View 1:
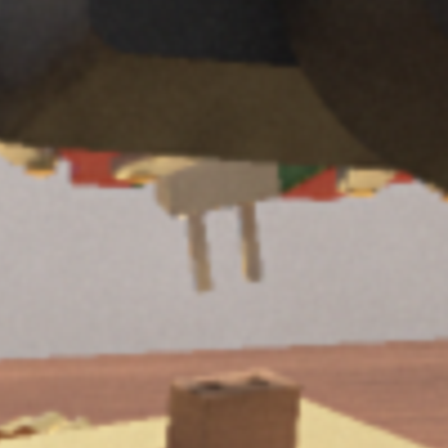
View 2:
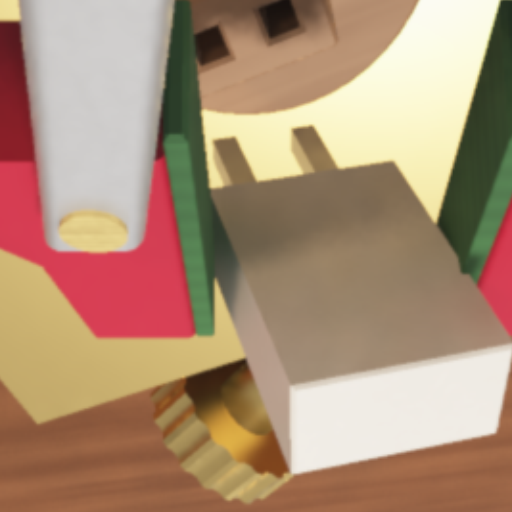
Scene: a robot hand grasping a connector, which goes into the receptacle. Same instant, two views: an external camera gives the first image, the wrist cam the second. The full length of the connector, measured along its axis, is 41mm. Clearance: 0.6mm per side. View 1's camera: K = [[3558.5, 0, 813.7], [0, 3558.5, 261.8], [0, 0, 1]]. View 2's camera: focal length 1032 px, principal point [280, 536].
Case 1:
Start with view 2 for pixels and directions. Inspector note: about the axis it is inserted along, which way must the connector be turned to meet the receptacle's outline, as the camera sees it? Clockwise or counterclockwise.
counterclockwise
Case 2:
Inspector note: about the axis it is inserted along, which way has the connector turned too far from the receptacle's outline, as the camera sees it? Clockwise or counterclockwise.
clockwise
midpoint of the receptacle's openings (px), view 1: [236, 381]
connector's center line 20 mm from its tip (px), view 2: [320, 255]
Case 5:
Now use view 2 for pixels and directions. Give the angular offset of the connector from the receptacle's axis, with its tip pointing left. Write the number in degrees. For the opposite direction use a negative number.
+12
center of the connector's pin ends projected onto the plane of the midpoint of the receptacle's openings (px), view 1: [222, 375]
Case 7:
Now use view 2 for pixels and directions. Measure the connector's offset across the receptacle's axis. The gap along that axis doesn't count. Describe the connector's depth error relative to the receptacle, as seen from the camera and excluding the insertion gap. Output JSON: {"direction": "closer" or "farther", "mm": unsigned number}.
{"direction": "farther", "mm": 4}
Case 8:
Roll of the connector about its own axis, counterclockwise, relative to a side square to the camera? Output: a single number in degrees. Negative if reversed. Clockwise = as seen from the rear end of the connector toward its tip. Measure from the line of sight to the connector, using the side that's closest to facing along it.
-24
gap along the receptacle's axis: 14 mm
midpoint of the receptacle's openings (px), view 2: [244, 34]
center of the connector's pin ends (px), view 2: [263, 143]
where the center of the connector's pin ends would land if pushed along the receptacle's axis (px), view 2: [255, 67]
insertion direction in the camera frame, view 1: [-0.10, 0.97, 0.21]
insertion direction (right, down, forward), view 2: [-0.07, -0.80, 0.60]
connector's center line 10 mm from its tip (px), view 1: [221, 223]
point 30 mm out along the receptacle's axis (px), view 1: [249, 191]
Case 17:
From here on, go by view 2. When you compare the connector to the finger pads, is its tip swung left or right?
left
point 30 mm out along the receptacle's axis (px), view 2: [259, 207]
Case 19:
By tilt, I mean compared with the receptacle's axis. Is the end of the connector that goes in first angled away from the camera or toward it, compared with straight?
away
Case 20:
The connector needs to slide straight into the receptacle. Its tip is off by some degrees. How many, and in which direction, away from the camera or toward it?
3 degrees, away from the camera.
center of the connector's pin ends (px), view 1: [228, 284]
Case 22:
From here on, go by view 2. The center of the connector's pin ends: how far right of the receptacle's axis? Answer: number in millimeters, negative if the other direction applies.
+1
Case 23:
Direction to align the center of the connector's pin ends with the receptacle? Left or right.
left
